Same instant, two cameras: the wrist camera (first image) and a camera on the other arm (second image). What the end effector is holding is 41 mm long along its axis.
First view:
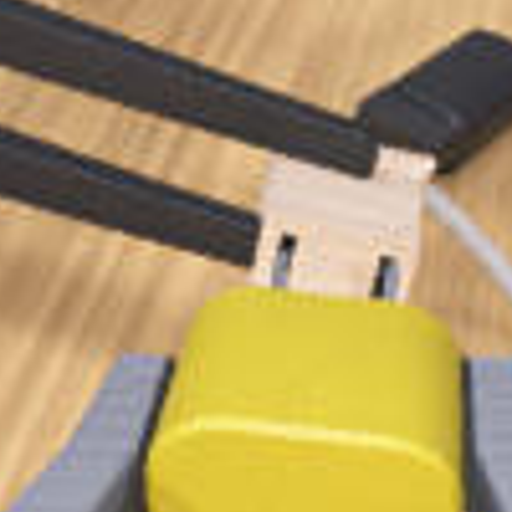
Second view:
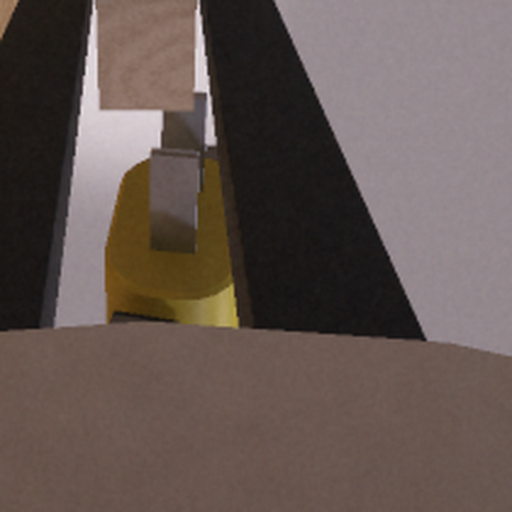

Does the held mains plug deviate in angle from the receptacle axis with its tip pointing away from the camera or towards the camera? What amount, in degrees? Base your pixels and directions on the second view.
away, 0.9°

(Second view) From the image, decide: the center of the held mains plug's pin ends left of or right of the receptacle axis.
right

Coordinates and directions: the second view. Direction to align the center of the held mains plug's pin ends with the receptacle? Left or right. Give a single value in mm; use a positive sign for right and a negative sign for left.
-4.5

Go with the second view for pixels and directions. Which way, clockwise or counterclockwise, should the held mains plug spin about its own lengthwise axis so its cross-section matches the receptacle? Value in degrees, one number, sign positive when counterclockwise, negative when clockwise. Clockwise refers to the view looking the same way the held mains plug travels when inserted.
-7.7

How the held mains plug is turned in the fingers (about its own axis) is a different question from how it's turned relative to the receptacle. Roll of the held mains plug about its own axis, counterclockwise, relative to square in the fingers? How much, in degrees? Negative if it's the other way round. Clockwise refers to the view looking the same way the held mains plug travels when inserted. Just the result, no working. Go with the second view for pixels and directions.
-6.5
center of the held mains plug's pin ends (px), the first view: (336, 279)
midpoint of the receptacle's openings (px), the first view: (333, 269)
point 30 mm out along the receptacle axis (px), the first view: (314, 415)
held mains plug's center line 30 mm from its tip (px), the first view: (312, 438)
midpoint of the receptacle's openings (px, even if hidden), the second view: (146, 63)
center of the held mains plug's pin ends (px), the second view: (180, 120)
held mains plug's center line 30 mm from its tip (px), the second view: (176, 278)
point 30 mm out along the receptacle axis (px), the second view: (146, 230)
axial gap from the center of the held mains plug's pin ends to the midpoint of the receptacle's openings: 9.5 mm
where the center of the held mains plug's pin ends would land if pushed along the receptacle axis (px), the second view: (181, 63)
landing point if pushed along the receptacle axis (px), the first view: (341, 238)
